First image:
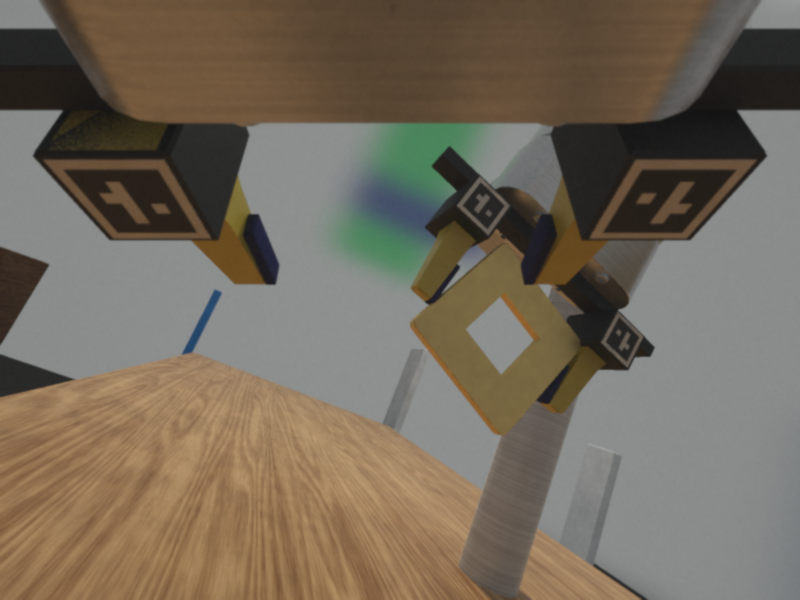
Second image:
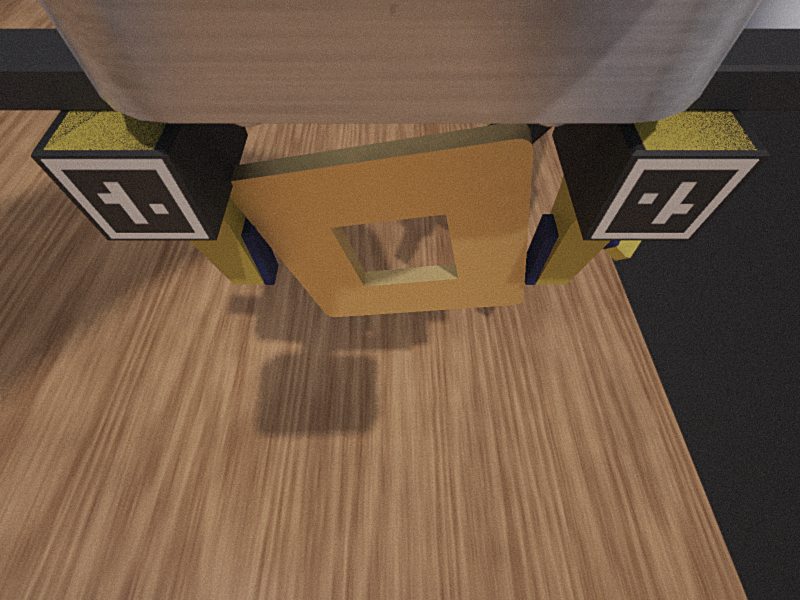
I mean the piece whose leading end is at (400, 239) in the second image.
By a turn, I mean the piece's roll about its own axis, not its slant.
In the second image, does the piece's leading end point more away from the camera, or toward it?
away

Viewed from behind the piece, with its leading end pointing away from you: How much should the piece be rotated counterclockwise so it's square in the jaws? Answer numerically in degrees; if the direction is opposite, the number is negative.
-13

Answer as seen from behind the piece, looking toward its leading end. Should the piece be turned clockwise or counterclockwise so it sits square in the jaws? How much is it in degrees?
clockwise, 13°

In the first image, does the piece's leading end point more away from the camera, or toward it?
toward

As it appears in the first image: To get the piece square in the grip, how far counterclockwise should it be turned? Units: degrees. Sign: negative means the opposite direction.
13
